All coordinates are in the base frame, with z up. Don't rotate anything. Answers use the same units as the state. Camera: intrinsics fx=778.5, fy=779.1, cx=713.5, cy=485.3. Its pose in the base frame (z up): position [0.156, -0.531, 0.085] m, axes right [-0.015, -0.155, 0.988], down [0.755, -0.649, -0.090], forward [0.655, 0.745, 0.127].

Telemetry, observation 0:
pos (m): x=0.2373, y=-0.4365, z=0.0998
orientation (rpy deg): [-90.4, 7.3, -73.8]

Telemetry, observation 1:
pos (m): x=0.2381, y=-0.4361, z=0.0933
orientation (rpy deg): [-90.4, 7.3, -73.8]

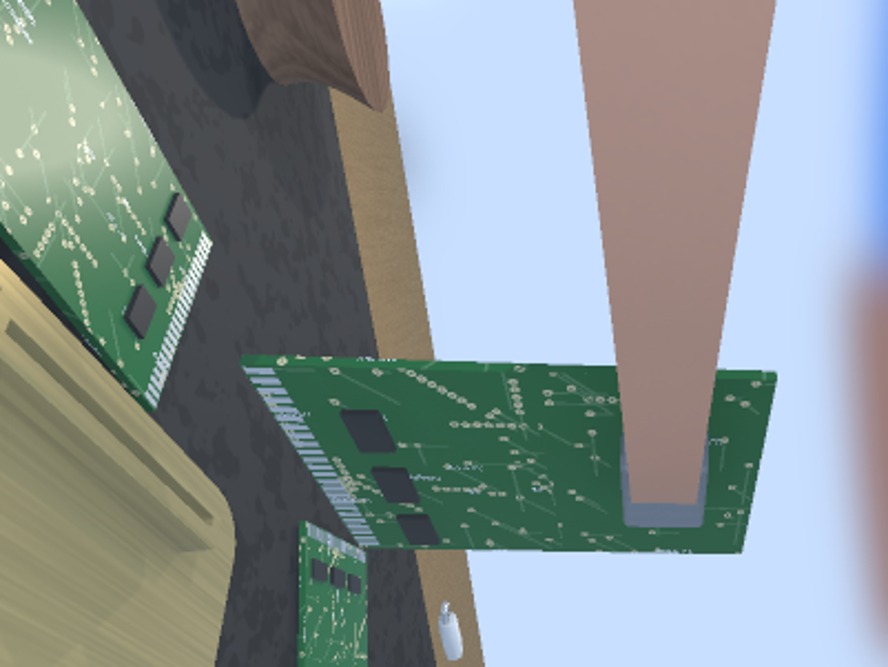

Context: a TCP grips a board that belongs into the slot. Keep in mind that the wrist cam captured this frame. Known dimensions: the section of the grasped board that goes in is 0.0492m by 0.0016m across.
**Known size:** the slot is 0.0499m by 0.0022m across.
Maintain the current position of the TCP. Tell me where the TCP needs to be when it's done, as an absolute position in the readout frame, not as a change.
x=0.2381, y=-0.4361, z=0.0933

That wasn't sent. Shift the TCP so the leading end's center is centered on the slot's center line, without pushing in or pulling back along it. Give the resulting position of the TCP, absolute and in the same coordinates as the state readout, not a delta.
x=0.2318, y=-0.4346, z=0.0933

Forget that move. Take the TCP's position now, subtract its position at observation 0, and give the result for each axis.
x=0.0008, y=0.0004, z=-0.0065
